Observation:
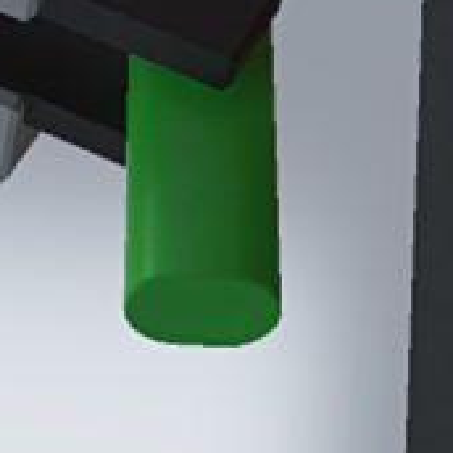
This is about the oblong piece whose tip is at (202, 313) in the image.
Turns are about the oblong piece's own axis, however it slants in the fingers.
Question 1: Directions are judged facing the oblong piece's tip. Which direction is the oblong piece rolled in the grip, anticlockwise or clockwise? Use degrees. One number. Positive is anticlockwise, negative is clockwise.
6
